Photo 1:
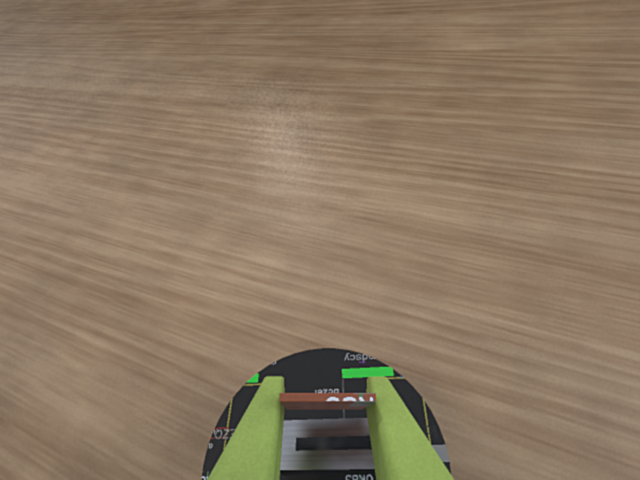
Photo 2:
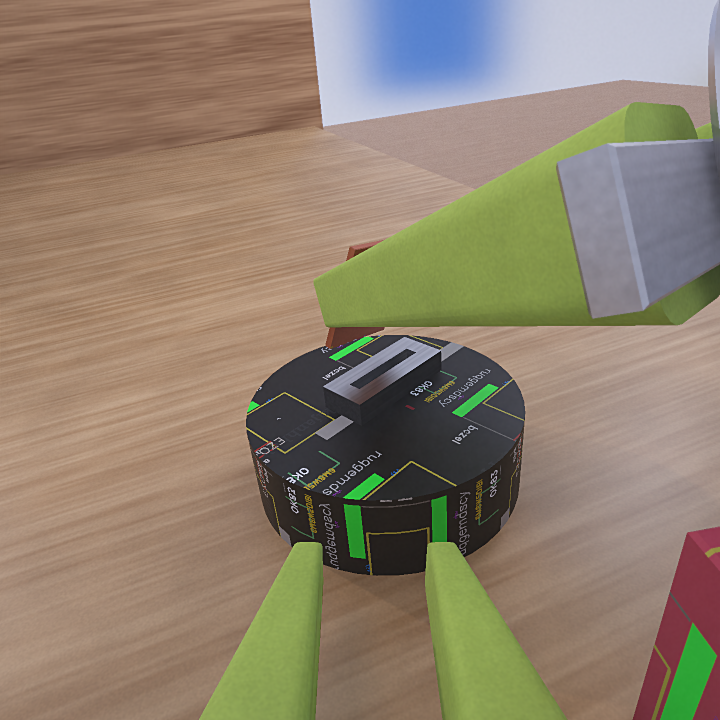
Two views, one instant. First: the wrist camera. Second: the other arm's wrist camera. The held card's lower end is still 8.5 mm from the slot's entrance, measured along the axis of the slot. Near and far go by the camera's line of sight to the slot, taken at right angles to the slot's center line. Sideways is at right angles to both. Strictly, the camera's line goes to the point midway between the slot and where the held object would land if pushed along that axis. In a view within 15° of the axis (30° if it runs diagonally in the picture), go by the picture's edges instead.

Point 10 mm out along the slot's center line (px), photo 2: (382, 339)

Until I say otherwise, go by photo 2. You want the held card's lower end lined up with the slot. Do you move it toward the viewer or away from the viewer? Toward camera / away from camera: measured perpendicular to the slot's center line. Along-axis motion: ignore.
Toward

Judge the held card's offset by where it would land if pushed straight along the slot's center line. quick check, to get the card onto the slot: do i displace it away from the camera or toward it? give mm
toward the camera, 4.8 mm
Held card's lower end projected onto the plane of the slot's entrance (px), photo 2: (357, 361)
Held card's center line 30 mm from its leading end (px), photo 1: (327, 398)
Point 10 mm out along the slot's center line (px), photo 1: (330, 434)
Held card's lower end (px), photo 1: (324, 405)
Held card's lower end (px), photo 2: (355, 337)
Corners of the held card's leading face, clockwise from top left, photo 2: (325, 346), (379, 326), (383, 330), (329, 349)
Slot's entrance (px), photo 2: (384, 367)

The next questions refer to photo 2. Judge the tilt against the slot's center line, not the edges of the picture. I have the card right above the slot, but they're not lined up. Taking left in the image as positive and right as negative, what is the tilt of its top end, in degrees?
-17.9°

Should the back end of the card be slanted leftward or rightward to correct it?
It should be slanted leftward.
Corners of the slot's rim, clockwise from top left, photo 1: (296, 437), (375, 435), (376, 449), (295, 450)

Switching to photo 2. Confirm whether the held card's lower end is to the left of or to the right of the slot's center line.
Left

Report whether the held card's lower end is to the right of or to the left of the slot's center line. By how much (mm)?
Left, 7.9 mm
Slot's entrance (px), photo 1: (335, 443)

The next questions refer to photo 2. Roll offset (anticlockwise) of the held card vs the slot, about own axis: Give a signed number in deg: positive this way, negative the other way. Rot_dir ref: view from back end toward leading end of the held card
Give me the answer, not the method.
0.0

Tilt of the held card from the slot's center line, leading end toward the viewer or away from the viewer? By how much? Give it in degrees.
Away, 3.8°

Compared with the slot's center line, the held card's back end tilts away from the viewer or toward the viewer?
Toward
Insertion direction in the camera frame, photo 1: [0.17, 0.64, 0.75]
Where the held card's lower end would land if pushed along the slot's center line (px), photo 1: (328, 414)

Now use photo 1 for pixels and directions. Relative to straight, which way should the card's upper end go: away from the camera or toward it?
Its upper end should go away from the camera.

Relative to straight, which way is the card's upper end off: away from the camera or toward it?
Its upper end is off toward the camera.
